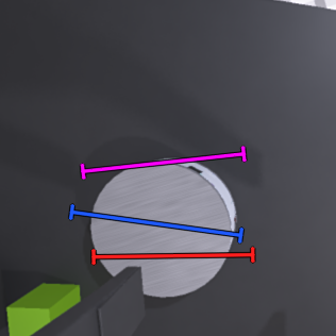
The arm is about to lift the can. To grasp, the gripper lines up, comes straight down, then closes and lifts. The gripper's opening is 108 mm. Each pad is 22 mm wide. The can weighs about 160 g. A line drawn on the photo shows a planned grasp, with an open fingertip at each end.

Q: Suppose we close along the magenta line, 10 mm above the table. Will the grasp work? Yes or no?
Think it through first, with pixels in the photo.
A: Open fingertips: (83, 171) and (243, 153)
Way in: clear.
The fingers overlap it by 25 mm from their tips.
They meet a corner or a slope.
That's too steep for friction to hold.
Answer: No
